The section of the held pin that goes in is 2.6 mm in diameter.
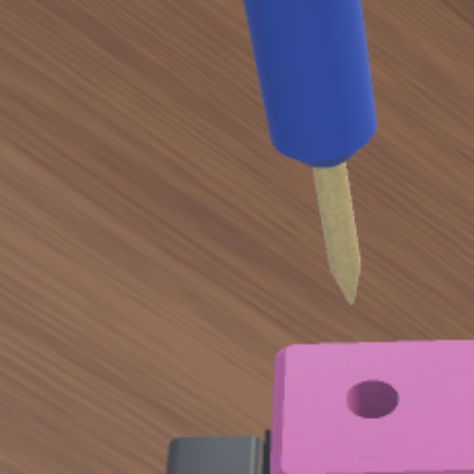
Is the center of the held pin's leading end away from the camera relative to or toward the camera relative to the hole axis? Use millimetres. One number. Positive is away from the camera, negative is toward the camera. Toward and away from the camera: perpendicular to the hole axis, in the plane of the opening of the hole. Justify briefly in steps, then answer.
Tip at (351, 303), hole at (372, 399)
Gap along the axis ≈ 13.1 mm
Pushed straight in, it lands at (357, 412)
Its miss has a component of 12.3 px toward the camera
Scale that way ≈ 7.9 px/mm
Offset = 12.3 / 7.9 = 1.6 mm
Answer: -1.6
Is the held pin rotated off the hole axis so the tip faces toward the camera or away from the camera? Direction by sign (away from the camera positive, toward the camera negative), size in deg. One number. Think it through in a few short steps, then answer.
If it were straight, the held pin would be seen about 48° from end-on
It's seen about 51° from end-on
Its rear end leans 51 - 48 = 3° away from the camera, so its tip points toward the camera
Answer: -3
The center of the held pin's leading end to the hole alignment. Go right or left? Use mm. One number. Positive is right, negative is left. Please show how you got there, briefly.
Tip at (351, 303), hole at (372, 399)
Gap along the axis ≈ 13.1 mm
Pushed straight in, it lands at (357, 412)
Its miss has a component of 15.5 px left
Scale that way ≈ 10.93 px/mm
Offset = 15.5 / 10.93 = 1.4 mm
Answer: +1.4
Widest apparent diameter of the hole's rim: 53 px
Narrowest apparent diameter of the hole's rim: 38 px
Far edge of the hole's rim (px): (371, 380)
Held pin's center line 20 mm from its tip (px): (316, 87)
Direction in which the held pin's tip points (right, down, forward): [0.11, 0.64, 0.76]
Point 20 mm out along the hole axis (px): (365, 223)
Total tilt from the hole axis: 6 deg
